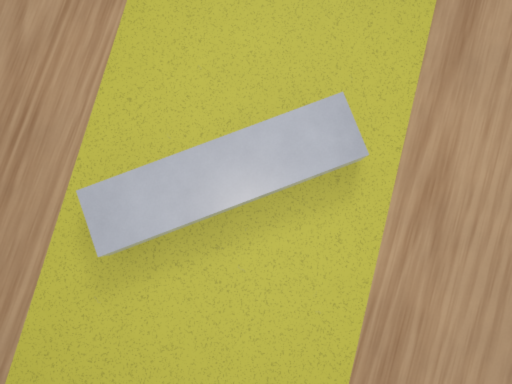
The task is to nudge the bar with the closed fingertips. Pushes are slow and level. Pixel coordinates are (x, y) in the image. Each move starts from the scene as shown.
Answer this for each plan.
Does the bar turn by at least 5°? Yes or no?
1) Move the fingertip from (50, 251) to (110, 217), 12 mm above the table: No
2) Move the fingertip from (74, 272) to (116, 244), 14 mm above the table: No
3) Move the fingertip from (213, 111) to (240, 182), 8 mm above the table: Yes
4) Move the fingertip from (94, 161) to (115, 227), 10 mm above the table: Yes
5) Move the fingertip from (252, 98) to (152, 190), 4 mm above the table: Yes
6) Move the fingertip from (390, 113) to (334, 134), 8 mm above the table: No
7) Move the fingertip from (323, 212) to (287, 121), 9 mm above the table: Yes
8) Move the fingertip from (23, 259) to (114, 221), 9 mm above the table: No
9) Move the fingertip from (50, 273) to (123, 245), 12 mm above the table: No
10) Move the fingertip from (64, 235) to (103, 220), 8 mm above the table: No
